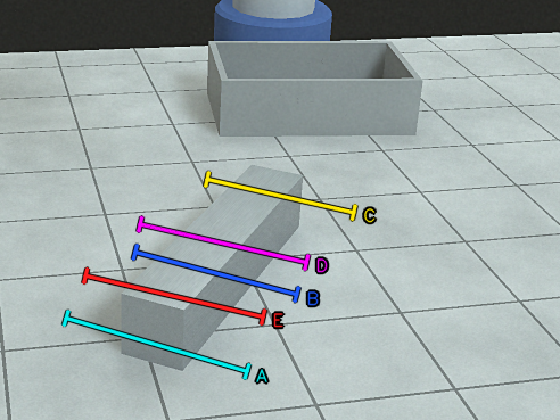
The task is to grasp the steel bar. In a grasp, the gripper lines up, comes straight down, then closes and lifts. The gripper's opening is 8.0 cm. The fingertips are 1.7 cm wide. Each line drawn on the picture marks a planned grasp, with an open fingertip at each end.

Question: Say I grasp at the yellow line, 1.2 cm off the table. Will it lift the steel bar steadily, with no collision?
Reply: No
